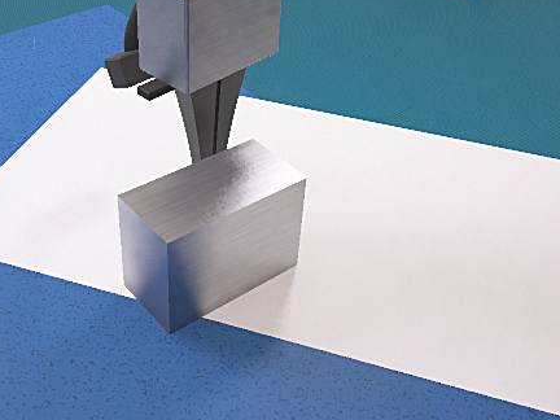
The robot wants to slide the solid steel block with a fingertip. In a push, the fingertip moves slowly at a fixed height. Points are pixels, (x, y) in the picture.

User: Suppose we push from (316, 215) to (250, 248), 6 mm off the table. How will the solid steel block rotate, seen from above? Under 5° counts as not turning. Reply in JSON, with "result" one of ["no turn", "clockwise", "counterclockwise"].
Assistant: {"result": "no turn"}
